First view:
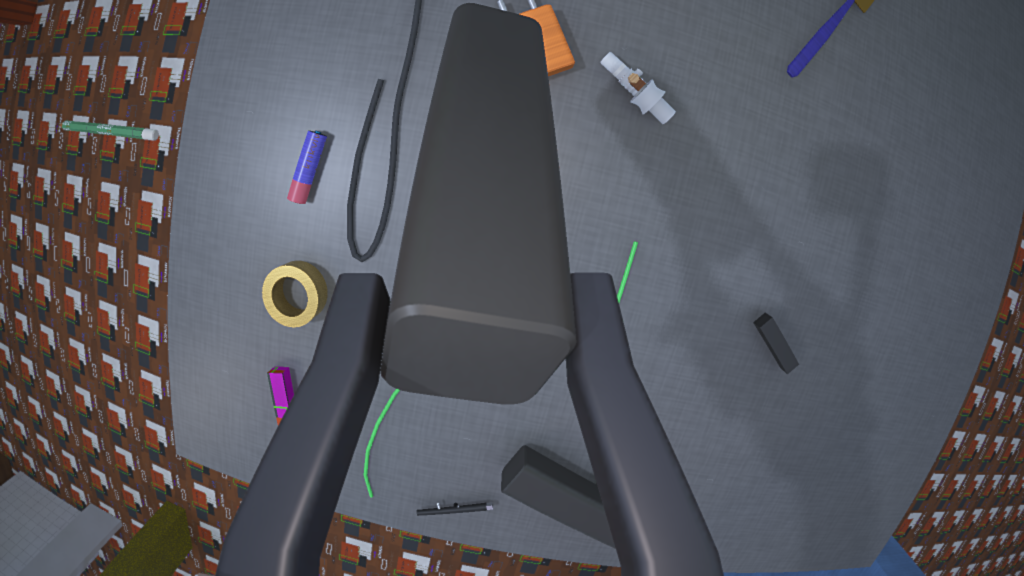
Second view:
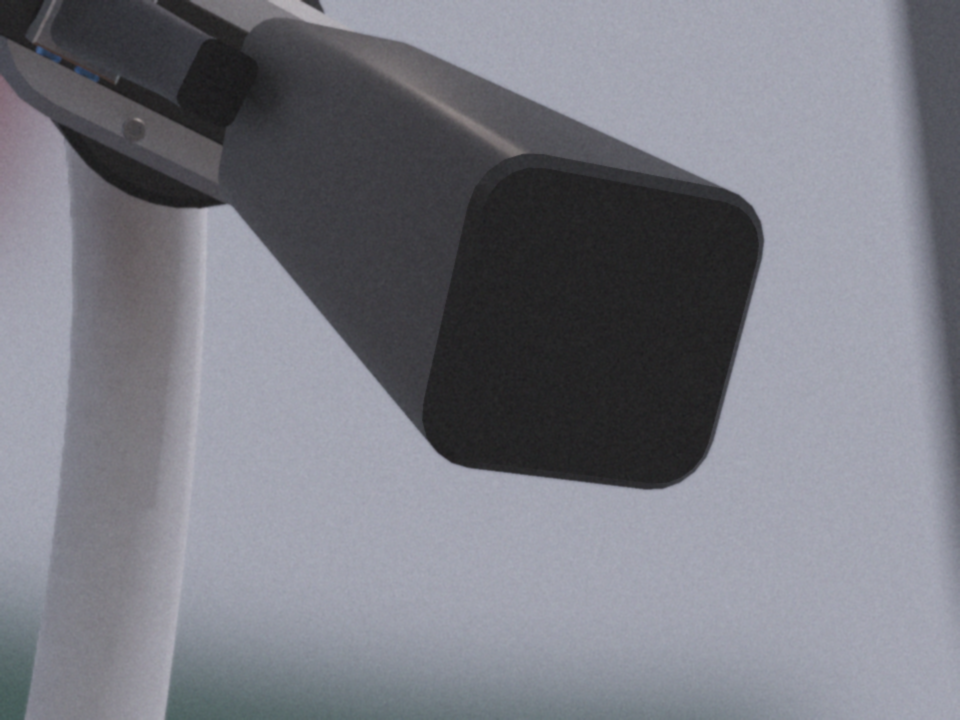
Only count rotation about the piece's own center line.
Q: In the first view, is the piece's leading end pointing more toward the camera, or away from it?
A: away

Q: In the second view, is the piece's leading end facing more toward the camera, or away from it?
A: toward

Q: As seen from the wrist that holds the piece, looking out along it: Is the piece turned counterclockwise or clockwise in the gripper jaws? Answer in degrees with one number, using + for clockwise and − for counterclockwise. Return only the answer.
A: +16
